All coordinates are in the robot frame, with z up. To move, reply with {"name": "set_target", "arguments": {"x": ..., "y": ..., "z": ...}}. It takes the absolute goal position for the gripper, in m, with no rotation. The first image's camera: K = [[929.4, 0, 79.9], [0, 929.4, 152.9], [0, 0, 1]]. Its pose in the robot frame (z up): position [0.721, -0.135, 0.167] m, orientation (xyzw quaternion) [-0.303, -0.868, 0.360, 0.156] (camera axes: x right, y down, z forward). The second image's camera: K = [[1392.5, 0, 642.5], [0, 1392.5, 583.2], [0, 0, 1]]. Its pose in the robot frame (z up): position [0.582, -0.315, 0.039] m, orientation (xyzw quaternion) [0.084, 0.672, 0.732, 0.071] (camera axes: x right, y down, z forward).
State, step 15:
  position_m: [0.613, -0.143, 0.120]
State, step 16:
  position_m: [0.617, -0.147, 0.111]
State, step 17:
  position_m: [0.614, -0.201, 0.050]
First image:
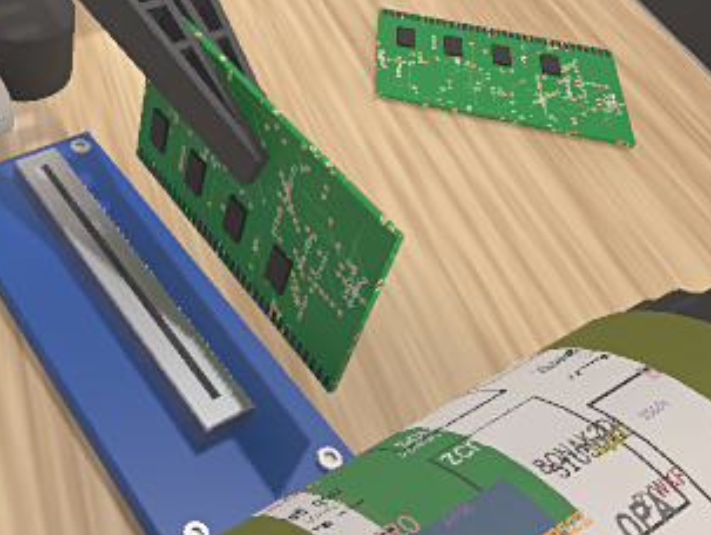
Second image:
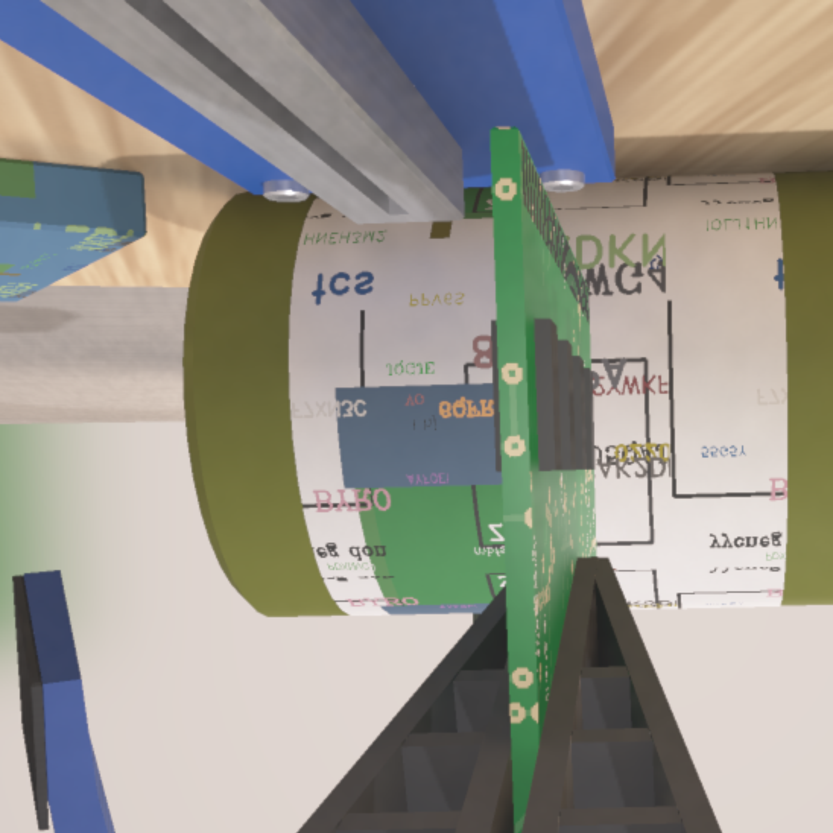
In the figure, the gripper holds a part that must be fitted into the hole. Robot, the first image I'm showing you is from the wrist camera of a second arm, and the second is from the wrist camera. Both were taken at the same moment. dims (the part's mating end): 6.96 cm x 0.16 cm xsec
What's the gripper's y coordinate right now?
-0.201 m
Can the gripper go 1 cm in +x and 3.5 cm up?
{"name": "set_target", "arguments": {"x": 0.624, "y": -0.201, "z": 0.085}}
